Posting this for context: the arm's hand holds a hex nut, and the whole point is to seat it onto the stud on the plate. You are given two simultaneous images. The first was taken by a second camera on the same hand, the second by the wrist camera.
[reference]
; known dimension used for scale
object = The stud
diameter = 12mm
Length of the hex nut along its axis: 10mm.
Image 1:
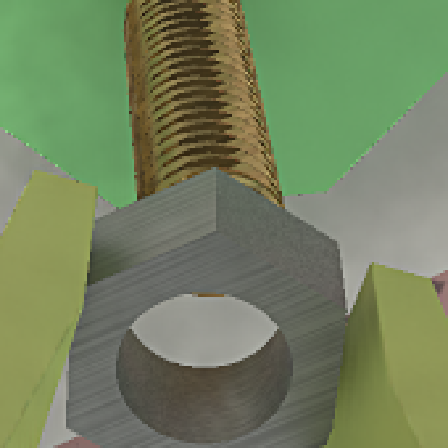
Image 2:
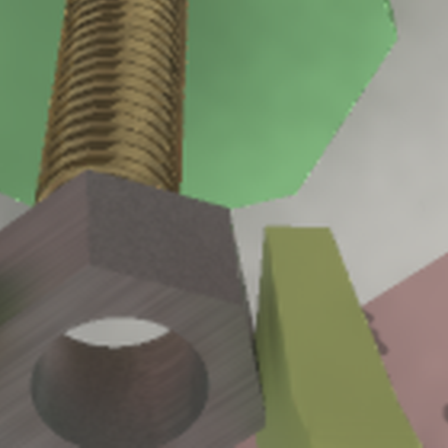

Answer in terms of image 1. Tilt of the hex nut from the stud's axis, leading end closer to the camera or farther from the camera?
farther

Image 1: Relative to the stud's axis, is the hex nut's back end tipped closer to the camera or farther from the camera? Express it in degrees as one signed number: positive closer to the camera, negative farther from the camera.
5

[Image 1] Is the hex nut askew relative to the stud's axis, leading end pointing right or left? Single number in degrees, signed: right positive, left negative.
4

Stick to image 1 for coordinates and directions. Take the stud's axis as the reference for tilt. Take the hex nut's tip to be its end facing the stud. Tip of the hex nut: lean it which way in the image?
Left
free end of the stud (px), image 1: [215, 238]
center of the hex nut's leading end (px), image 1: [204, 297]
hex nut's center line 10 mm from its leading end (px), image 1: [204, 368]
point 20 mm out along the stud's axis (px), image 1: [237, 393]
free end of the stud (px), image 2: [105, 229]
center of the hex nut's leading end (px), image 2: [114, 282]
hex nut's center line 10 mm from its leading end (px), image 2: [119, 385]
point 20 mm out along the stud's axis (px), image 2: [86, 418]
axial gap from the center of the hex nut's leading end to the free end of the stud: 7.2 mm
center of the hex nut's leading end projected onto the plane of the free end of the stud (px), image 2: [120, 221]
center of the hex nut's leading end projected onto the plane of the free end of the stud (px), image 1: [197, 245]

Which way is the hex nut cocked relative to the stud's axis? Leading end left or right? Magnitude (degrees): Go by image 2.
left, 5°

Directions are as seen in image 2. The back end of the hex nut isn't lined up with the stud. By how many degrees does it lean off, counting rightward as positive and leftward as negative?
+5°
